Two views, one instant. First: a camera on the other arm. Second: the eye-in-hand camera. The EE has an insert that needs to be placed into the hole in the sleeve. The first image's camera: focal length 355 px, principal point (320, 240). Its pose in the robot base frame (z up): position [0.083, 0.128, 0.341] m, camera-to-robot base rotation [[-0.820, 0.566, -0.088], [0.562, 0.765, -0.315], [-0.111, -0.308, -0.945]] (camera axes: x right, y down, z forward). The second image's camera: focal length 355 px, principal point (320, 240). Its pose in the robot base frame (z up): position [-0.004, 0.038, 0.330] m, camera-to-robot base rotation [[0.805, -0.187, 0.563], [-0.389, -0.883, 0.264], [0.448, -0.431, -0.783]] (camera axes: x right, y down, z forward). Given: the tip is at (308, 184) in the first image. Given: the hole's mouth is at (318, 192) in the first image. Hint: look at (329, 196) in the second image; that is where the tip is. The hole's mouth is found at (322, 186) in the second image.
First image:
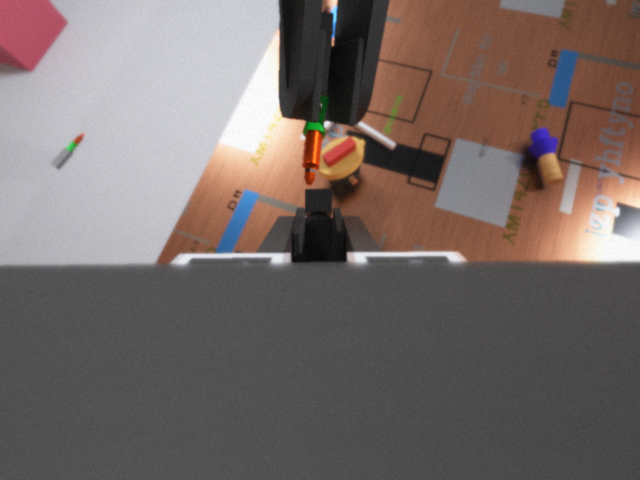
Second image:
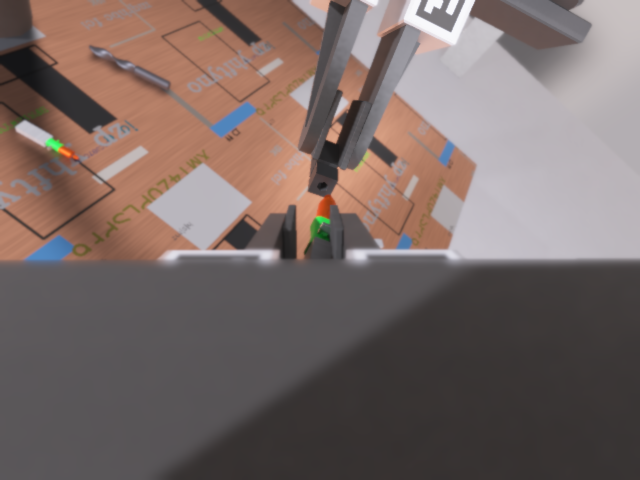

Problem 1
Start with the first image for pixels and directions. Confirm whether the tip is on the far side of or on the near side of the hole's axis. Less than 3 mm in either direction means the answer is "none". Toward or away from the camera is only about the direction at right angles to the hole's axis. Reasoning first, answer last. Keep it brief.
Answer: The first image: tip at (308, 184), hole at (318, 192)
The second image: tip at (329, 196), hole at (322, 186)
Let g be the gap along the axis, d the offset away from the first image's camera, and s the offset to the right in the first image
s ≈ -2.8 mm
In the first image it looks 2.2 mm out along the axis: 0.97 g - 0.24 d = 2.2
In the second image it looks 3.0 mm out along the axis: 0.61 g + 0.76 d - 0.24 s = 3.0
Solving: g = 2.5 mm, d = 1.0 mm
Final answer: none
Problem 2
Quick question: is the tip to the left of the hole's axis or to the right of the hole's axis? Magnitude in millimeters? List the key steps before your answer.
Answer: Tip at (308, 184), hole at (318, 192)
Gap along the axis ≈ 2.5 mm
Pushed straight in, it lands at (308, 193)
Its miss has a component of 9.5 px left
Scale that way ≈ 3.38 px/mm
Offset = 9.5 / 3.38 = 2.8 mm
Final answer: 2.8 mm left
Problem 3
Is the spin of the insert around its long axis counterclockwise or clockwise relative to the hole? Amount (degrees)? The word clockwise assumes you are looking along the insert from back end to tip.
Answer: 1 degree counterclockwise
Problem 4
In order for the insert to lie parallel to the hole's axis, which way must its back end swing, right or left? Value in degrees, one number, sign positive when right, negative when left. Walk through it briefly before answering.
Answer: Tip at (308, 184)
50 mm back along its center line: (324, 26)
If it were straight, that would be at (308, 28)
The difference has a component of 16.6 px right
At about 3.22 px/mm, that's 16.6 / 3.22 = 5.2 mm
Its back end leans asin(5.2 / 50) = 6° that way, so its tip points left
Final answer: -6
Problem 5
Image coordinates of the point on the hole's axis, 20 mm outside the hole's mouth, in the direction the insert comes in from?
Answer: (317, 126)
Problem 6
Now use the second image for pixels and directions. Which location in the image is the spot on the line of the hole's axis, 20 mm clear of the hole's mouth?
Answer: (319, 229)
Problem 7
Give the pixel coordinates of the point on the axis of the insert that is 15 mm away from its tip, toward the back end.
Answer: (322, 225)
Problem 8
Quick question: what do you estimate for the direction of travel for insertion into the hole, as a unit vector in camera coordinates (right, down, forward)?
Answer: [0.05, -0.72, 0.69]
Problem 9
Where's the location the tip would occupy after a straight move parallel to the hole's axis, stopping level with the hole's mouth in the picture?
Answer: (329, 191)
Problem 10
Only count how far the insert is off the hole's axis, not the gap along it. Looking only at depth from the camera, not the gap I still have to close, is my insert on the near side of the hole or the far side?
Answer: It's on the far side.
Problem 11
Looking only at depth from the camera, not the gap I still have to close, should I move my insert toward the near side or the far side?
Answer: Toward the near side.
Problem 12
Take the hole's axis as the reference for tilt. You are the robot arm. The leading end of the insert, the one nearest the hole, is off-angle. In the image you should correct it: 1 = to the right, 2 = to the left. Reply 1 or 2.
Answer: 2
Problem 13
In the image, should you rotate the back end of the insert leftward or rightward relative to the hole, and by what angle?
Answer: Rightward, 5°
